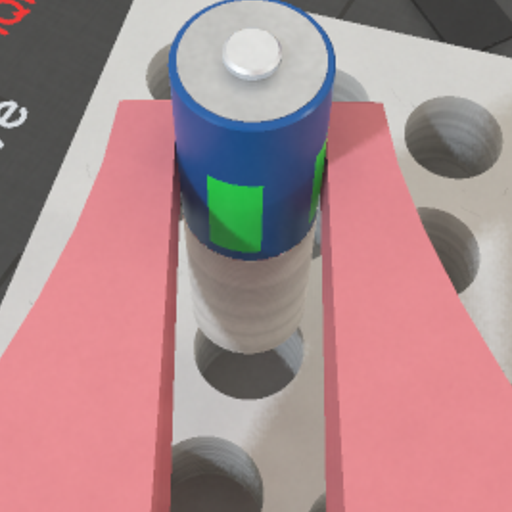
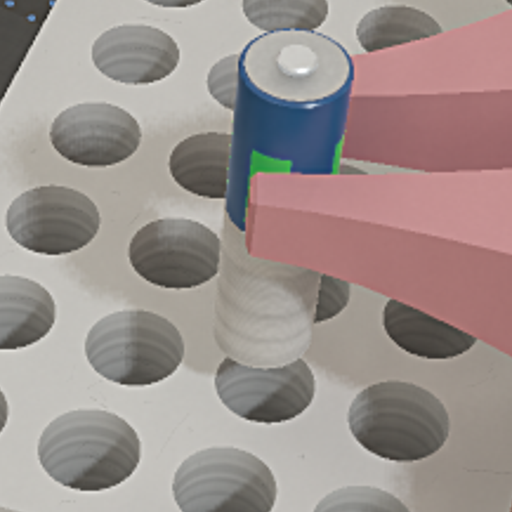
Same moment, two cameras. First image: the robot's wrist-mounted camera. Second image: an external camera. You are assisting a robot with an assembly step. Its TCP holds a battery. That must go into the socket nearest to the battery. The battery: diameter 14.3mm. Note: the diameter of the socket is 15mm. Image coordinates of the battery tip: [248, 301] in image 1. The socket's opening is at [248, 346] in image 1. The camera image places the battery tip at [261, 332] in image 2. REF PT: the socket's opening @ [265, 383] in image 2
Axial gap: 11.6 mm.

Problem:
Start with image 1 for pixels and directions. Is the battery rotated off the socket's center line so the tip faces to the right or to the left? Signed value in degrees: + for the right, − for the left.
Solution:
0
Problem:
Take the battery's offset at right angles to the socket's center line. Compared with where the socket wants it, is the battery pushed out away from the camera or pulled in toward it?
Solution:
Pushed out
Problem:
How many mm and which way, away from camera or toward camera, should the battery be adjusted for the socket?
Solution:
1.5 mm toward the camera.
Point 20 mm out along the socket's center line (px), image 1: [249, 283]
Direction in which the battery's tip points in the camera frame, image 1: [-0.02, 0.49, 0.87]
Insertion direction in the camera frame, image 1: [-0.02, 0.49, 0.87]
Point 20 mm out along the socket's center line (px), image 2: [277, 293]
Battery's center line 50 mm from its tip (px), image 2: [296, 64]
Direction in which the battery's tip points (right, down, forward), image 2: [-0.02, 0.57, 0.82]
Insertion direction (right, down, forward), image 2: [-0.02, 0.57, 0.82]
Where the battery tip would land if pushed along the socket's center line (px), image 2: [255, 383]
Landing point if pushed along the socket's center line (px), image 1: [248, 336]
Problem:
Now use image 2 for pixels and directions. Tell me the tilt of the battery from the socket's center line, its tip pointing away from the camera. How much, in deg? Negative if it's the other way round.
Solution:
0
